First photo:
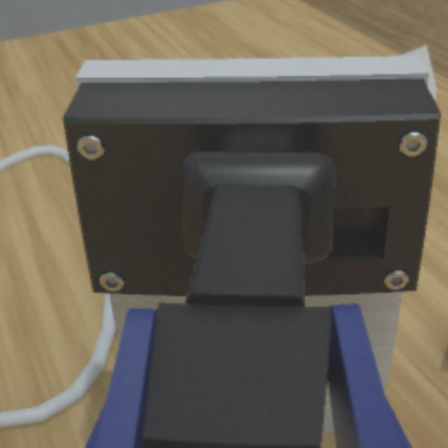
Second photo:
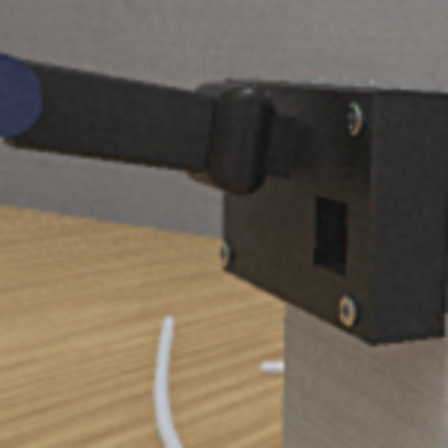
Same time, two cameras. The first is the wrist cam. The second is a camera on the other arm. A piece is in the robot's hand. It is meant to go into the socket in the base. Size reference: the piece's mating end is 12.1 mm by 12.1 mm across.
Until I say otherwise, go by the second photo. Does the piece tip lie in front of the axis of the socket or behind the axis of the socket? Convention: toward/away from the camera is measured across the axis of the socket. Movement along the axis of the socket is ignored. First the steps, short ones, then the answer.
The second photo: tip at (284, 146), socket at (330, 235)
The first photo: tip at (260, 179), socket at (353, 235)
Let g be the gap along the axis, d the offset away from the second photo's camera, and s the offset downward in the second photo
s ≈ -17.4 mm
In the second photo it looks 8.3 mm out along the axis: 0.9 g + 0.44 d + 0.02 s = 8.3
In the first photo it looks -15.6 mm across the axis (right is positive): -1.0 d - 0.08 s = -15.6
Solving: g = 1.3 mm, d = 17.0 mm
So: Behind

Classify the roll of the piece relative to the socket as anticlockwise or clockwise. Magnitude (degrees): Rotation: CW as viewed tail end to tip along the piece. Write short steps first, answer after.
Across its tip, its midline runs from (280, 174) to (288, 117)
Matched to the socket, that would run from (280, 174) to (288, 117)
So it's rolled about 0°
So: 0°

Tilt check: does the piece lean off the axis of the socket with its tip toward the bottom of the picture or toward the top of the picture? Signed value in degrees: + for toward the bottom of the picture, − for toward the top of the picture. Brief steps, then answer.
Tip at (284, 146)
30 mm back along its center line: (130, 121)
If it were straight, that would be at (130, 144)
The difference has a component of 23.2 px toward the top of the picture
At about 5.52 px/mm, that's 23.2 / 5.52 = 4.2 mm
Its tail end leans asin(4.2 / 30) = 8° that way, so its tip points toward the bottom of the picture
So: 8

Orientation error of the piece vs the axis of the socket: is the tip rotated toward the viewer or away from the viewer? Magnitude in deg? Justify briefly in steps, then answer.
Tip at (284, 146)
30 mm back along its center line: (130, 121)
If it were straight, that would be at (130, 144)
The difference has a component of 1.0 px away from the viewer
At about 1.57 px/mm, that's 1.0 / 1.57 = 0.6 mm
Its tail end leans asin(0.6 / 30) = 1° that way, so its tip points toward the viewer
So: Toward, 1°

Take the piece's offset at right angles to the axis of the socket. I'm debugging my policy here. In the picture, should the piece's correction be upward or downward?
Downward

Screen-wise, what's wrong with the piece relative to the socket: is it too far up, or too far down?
It's too far up on the screen.
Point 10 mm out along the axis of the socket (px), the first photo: (359, 266)
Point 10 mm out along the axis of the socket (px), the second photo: (280, 237)
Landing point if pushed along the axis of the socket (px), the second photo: (290, 146)
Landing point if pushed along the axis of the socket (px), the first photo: (260, 176)

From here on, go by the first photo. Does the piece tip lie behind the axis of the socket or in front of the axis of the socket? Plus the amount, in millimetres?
In front, 17.2 mm
